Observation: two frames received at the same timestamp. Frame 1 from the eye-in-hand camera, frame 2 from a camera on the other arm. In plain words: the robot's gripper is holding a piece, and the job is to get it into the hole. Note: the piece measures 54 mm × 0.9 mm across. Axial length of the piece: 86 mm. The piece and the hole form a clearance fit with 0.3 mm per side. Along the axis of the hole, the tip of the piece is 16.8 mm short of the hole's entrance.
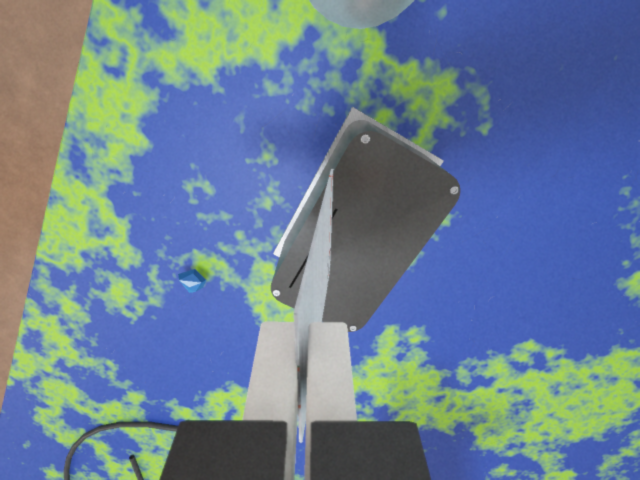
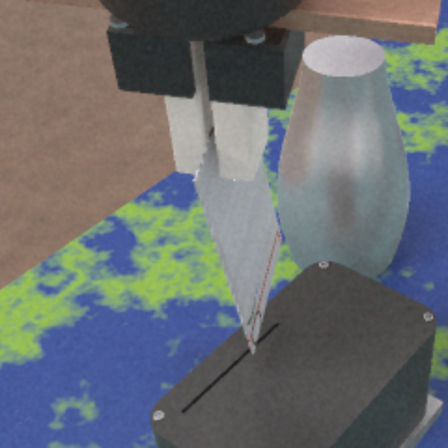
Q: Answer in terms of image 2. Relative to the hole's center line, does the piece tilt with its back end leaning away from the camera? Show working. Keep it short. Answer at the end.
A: Tip at [267, 294]
50 mm back along its center line: [241, 201]
If it were straight, that would be at [258, 187]
The difference has a component of 10.4 px toward the camera
At about 1.85 px/mm, that's 10.4 / 1.85 = 5.6 mm
Its back end leans asin(5.6 / 50) = 6° that way, so its tip points away from the camera
So: No

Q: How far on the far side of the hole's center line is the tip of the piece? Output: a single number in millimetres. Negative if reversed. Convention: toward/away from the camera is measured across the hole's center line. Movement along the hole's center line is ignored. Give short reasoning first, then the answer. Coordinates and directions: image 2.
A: Image 2: tip at [267, 294], hole at [232, 365]
Image 1: tip at [330, 223], hole at [311, 250]
Let g be the gap along the axis, d the offset away from image 2's camera, and s the offset to the right in image 2
s ≈ 15.9 mm
In image 2 it looks 24.8 mm out along the axis: 0.66 g + 0.75 d - 0.03 s = 24.8
In image 1 it looks -13.6 mm out along the axis: 0.45 g - 0.82 d - 0.35 s = -13.6
Solving: g = 16.7 mm, d = 19.0 mm
So: 19.0

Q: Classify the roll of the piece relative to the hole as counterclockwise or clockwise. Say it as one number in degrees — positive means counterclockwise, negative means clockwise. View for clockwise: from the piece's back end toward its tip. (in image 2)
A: 27

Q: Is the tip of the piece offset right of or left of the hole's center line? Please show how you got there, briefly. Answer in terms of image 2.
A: Tip at [267, 294], hole at [232, 365]
Gap along the axis ≈ 16.8 mm
Pushed straight in, it lands at [270, 325]
Its miss has a component of 41.7 px right
Scale that way ≈ 2.63 px/mm
Offset = 41.7 / 2.63 = 15.9 mm
So: Right

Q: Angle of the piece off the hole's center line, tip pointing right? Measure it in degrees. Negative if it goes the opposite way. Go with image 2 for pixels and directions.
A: 7

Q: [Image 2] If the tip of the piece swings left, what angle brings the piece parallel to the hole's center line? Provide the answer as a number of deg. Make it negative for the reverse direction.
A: 7

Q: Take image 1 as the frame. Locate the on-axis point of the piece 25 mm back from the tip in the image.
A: [324, 254]

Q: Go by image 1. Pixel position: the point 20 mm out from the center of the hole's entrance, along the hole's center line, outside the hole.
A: [309, 268]

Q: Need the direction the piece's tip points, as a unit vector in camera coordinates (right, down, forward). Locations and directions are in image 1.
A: [0.12, -0.54, 0.83]

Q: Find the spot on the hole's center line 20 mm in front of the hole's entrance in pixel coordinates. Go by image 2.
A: [227, 329]

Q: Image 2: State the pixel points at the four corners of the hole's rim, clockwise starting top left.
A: [182, 410], [275, 323], [278, 325], [185, 412]

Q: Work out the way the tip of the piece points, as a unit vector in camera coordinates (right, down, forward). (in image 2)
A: [0.13, 0.59, 0.79]

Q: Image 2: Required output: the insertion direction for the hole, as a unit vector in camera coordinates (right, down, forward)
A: [0.02, 0.70, 0.72]

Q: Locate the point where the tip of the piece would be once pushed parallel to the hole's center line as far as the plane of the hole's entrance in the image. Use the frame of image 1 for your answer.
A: [330, 211]
